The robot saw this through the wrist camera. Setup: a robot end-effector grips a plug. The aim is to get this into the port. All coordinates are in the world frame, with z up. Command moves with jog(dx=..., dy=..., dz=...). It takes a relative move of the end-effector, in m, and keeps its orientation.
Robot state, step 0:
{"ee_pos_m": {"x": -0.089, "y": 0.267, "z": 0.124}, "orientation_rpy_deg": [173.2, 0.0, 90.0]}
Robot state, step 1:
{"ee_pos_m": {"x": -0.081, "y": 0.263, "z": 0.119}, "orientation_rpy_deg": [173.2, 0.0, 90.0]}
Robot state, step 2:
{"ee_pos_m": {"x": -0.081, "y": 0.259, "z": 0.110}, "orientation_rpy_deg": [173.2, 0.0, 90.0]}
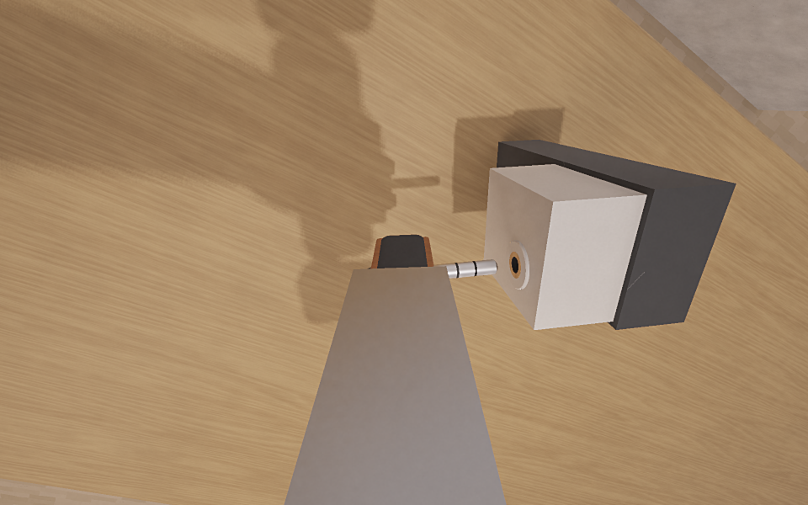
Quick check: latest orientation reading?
[173.2, 0.0, 90.0]
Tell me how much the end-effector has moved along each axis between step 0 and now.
{"x": 0.008, "y": -0.008, "z": -0.014}
